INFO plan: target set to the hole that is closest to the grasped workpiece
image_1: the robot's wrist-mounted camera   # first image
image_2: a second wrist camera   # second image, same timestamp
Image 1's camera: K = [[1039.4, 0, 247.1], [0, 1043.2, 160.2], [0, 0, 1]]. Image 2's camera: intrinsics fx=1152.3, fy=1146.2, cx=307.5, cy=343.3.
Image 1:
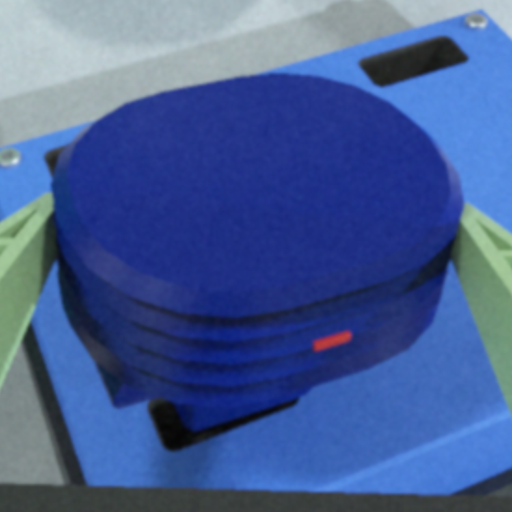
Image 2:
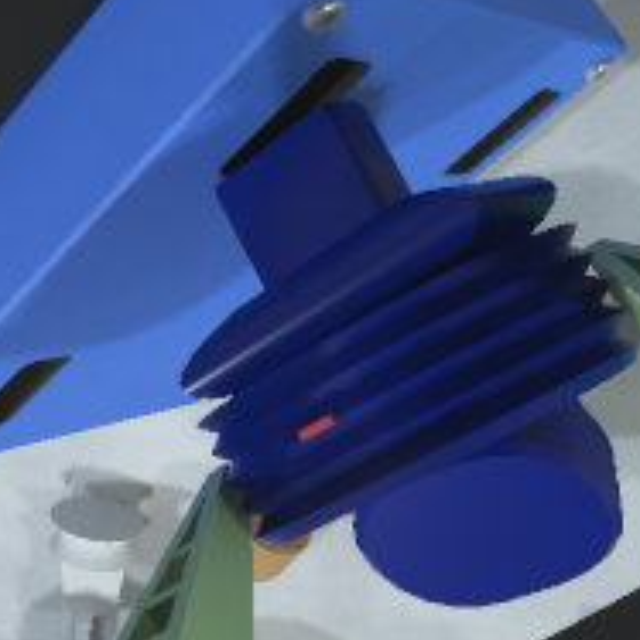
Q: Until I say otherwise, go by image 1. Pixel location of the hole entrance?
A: (223, 401)
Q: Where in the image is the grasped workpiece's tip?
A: (240, 391)
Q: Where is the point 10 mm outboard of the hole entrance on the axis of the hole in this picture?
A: (221, 367)
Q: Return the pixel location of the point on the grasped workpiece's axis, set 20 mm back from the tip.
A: (248, 308)
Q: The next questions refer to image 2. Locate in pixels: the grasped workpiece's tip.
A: (285, 145)
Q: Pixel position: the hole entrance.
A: (294, 119)
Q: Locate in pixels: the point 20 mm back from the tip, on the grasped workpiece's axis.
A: (352, 271)
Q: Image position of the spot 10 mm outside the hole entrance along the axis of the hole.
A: (331, 177)
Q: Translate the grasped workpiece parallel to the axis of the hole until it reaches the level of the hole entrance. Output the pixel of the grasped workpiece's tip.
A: (277, 133)
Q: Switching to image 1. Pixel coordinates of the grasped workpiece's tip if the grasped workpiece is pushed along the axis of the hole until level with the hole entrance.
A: (241, 398)
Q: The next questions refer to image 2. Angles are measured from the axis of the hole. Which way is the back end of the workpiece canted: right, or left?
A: It's canted left.
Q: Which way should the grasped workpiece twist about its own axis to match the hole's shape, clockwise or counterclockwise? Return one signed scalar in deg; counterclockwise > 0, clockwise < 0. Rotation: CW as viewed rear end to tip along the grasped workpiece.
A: -1
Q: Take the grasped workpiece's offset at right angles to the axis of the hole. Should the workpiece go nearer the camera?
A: Yes
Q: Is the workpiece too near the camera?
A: No
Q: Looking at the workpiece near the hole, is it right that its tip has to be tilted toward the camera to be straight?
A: No
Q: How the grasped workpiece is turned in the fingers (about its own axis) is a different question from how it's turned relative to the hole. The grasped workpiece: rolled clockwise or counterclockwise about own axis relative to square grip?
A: Counterclockwise
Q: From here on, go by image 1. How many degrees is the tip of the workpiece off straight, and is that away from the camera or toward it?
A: 6°, toward the camera
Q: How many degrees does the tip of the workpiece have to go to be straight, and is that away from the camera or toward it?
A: 6°, away from the camera
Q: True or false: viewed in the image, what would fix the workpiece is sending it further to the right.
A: False
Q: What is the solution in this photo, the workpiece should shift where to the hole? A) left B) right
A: A
